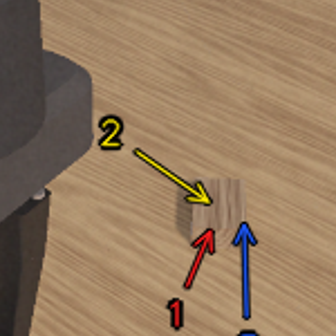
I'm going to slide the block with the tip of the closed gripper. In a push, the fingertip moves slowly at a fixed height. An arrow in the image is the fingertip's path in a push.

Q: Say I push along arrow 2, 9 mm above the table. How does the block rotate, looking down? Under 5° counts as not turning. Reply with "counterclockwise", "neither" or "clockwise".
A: clockwise
